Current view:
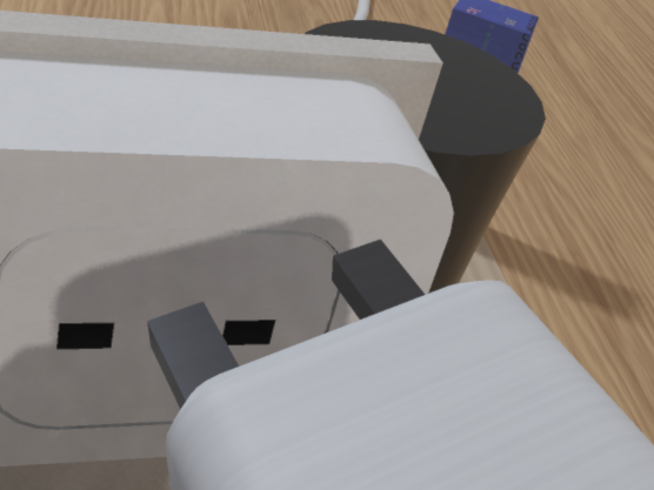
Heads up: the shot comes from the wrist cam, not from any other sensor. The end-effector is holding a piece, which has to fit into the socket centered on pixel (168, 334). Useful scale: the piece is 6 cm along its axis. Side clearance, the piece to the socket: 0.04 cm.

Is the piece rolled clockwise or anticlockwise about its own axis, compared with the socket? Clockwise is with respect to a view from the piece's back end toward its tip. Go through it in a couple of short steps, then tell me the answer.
Across its tip, its midline runs from x=147, y=330 to x=377, y=248
Matched to the socket, that would run from x=147, y=310 to x=373, y=267
So it's rolled about 12° anticlockwise
So: anticlockwise
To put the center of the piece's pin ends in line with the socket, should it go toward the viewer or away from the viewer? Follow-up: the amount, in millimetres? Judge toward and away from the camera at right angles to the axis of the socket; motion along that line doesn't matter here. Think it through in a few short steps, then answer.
Tip at x=268, y=287, socket at x=168, y=334
Gap along the axis ≈ 15.2 mm
Pushed straight in, it lands at x=244, y=204
Its miss has a component of 110.2 px toward the viewer
Scale that way ≈ 5.66 px/mm
Offset = 110.2 / 5.66 = 19.5 mm
So: away, 19.5 mm
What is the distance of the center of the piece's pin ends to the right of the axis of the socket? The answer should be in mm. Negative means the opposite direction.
+12.9
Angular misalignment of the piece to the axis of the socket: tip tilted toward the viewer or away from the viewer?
toward
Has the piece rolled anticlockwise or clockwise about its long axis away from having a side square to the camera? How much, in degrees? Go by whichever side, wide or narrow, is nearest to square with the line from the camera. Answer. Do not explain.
clockwise, 21°
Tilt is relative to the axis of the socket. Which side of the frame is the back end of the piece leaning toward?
Right
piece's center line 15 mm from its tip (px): x=331, y=386
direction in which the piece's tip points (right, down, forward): [-0.45, -0.55, 0.70]
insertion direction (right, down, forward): [-0.23, -0.56, 0.80]
